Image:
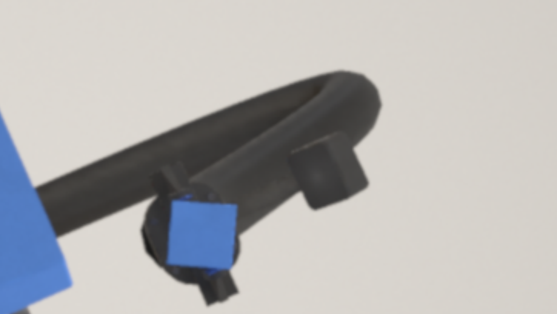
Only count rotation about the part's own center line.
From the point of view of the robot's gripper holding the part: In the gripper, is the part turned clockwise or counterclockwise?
counterclockwise
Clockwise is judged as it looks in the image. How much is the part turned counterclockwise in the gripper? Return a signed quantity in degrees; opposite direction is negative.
-28
